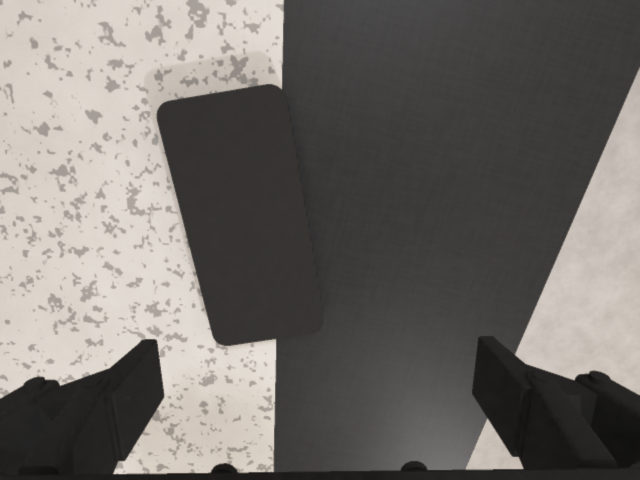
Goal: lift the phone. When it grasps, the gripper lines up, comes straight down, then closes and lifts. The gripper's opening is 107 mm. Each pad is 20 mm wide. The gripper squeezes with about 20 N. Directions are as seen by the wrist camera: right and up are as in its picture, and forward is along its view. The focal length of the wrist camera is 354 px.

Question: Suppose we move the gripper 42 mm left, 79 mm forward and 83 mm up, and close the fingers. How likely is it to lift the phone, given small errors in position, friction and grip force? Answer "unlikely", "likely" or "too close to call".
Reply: likely

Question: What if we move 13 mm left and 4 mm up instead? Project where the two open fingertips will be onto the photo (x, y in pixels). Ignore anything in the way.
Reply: (123, 355) and (436, 352)

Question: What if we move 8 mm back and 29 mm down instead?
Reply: (150, 468) and (484, 464)

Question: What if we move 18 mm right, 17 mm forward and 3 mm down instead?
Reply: (227, 360) and (500, 357)

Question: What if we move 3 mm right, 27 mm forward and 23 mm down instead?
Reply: (197, 399) and (453, 397)
